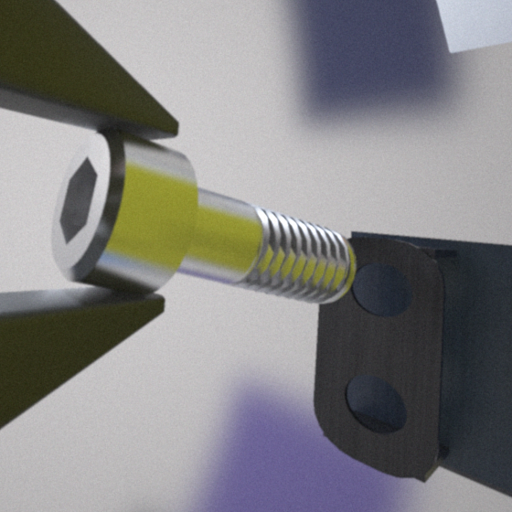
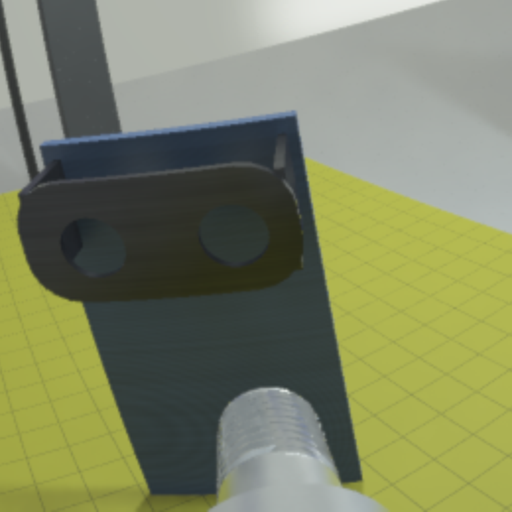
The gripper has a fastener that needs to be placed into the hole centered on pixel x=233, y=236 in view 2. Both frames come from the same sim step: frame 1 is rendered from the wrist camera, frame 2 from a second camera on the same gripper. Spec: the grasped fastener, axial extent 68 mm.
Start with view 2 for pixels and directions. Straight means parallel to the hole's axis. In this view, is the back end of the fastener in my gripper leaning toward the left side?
No

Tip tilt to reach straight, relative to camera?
18° toward the camera.

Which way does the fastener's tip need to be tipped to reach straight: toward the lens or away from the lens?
Toward the lens, by 18°.

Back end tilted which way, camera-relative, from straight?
Toward the camera.

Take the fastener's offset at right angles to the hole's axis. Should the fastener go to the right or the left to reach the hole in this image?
The left

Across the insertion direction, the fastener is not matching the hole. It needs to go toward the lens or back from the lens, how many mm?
Toward the lens, 6 mm.

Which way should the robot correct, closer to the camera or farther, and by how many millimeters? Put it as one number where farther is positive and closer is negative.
-6 mm

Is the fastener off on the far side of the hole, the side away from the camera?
Yes
